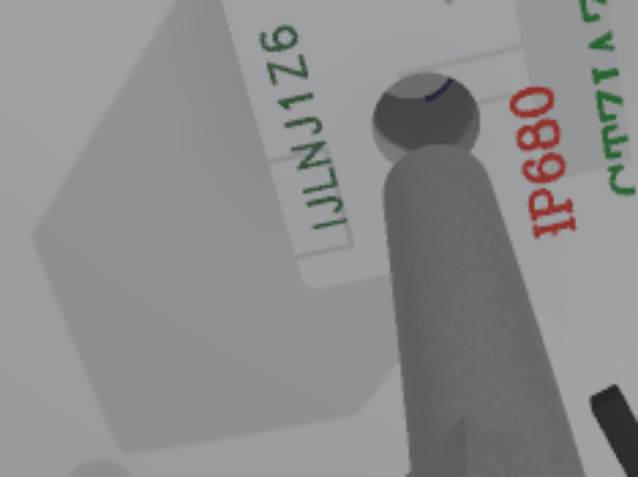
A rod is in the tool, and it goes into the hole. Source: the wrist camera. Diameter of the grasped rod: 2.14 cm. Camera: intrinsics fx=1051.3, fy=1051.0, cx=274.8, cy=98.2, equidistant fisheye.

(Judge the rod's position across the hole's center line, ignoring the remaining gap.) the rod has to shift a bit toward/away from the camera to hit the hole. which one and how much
toward, 1 mm
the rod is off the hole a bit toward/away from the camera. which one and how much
away, 1 mm
